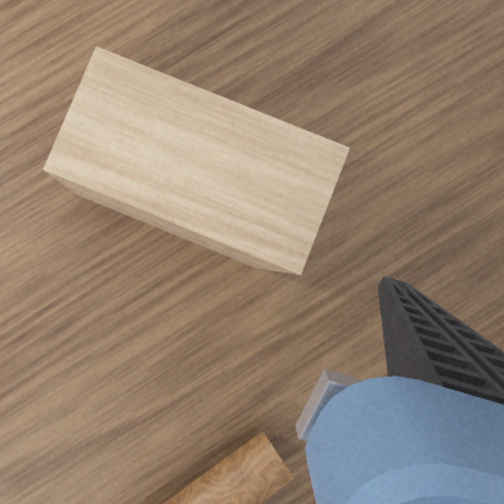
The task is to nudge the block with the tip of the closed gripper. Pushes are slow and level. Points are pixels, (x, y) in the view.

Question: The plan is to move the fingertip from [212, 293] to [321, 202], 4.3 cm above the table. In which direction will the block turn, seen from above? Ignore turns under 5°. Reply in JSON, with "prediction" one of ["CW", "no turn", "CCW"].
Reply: {"prediction": "CCW"}
